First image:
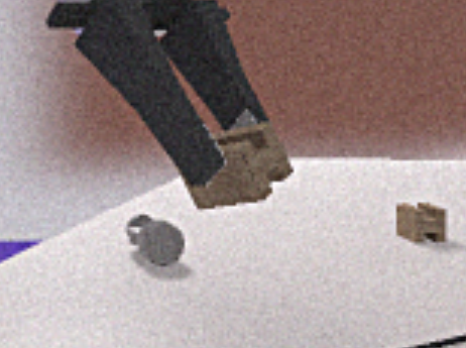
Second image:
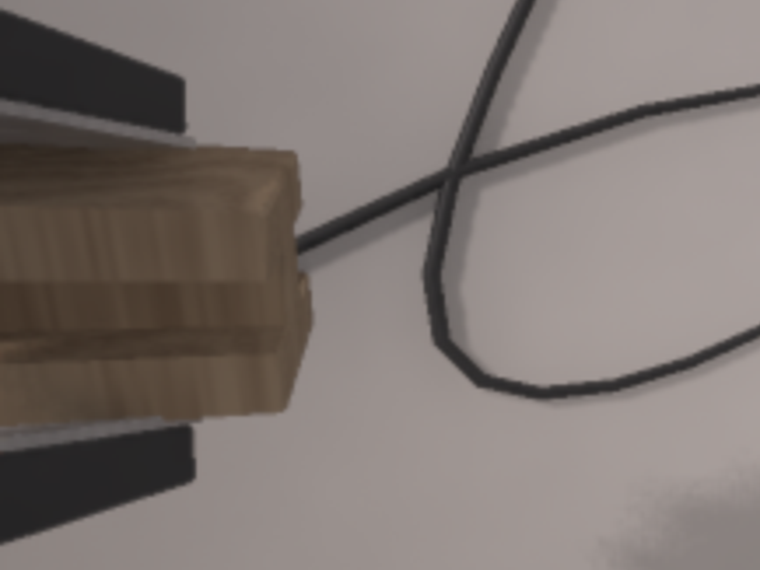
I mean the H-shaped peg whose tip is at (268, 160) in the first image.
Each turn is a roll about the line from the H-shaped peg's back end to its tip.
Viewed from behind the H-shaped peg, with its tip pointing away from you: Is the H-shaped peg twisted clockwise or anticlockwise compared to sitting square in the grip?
clockwise
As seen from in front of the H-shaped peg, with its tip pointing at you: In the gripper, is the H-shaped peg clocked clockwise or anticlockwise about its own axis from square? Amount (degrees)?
24 degrees anticlockwise
